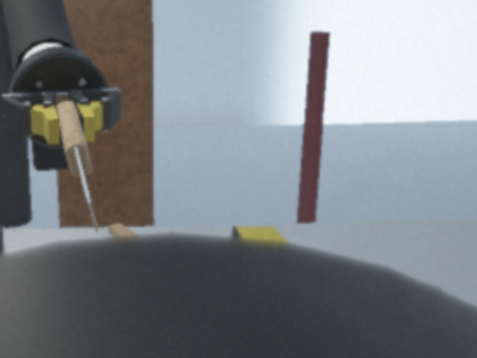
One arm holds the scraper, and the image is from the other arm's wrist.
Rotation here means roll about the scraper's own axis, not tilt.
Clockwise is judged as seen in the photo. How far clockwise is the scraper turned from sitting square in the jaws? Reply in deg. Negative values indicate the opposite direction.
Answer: -13
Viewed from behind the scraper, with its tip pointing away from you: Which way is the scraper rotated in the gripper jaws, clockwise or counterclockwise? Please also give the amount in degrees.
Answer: 13° clockwise
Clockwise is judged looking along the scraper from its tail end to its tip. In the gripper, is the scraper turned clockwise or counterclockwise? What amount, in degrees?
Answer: 13° clockwise
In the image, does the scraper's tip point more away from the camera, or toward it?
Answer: toward
